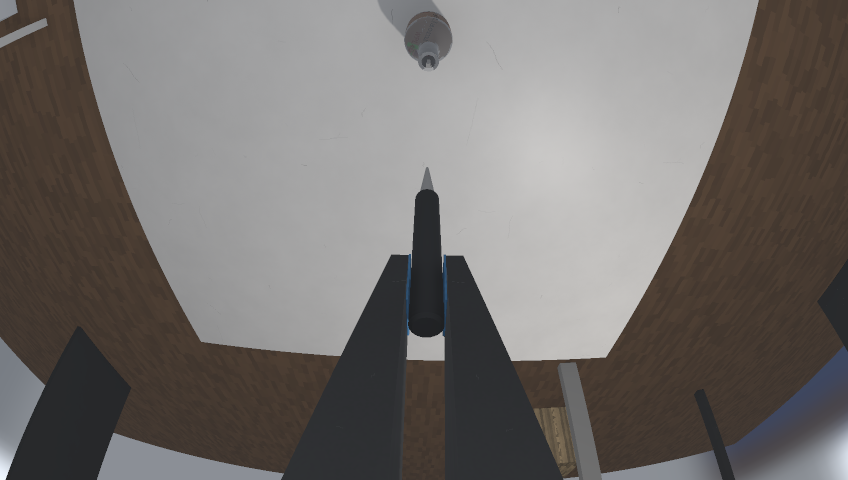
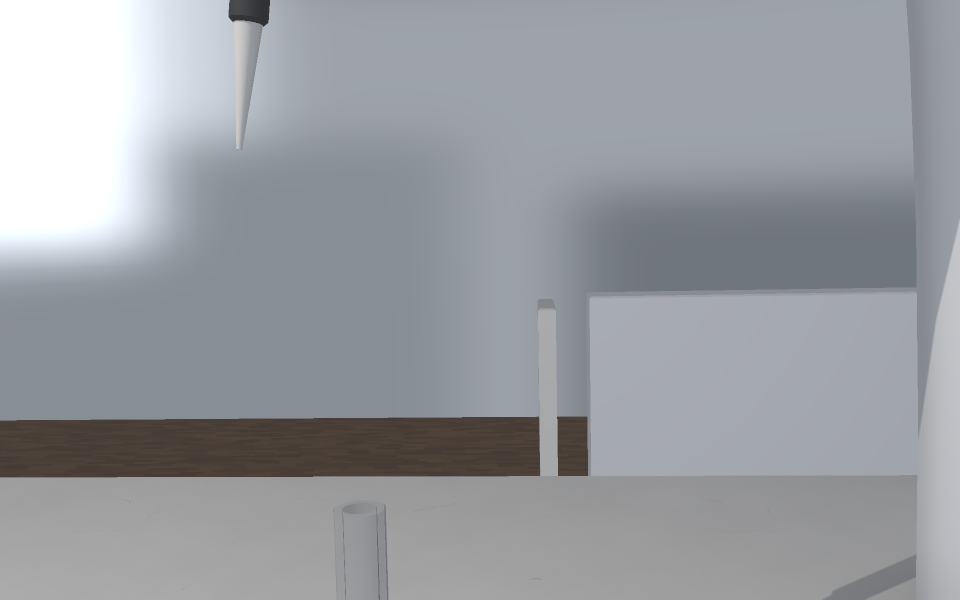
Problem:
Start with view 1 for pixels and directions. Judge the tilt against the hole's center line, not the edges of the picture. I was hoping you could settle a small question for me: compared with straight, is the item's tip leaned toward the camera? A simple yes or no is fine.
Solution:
No

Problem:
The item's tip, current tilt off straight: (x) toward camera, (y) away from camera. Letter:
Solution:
y

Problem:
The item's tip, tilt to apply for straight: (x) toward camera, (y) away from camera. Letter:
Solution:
x

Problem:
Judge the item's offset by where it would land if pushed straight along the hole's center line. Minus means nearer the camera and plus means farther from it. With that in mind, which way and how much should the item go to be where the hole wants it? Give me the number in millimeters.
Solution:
-26.6 mm
